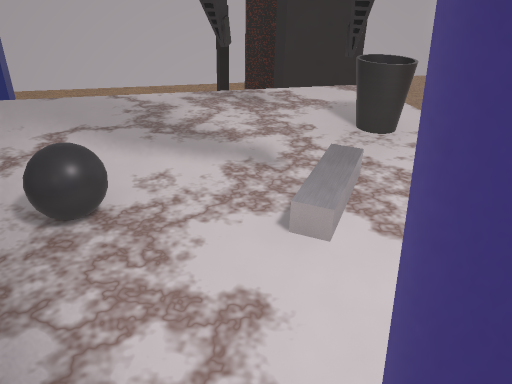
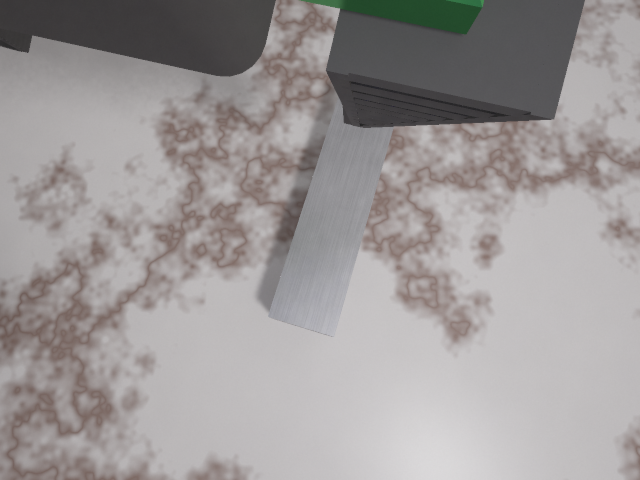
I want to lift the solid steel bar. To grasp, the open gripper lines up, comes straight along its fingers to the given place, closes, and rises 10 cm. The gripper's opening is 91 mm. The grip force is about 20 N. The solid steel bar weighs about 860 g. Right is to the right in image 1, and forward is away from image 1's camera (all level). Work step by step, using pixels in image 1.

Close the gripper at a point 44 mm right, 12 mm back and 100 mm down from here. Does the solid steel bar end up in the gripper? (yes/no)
Open fingertips: (280, 169) and (387, 187)
Their height above the table: 23 mm
Way in: clear.
The fingers overlap it by 6 mm from their tips.
Width at the pads: 31 mm
Once gripped, the pads press on it head-on.
Weight: about 860 g
Center of mass: (330, 185)
The pads can hold that.
Answer: yes
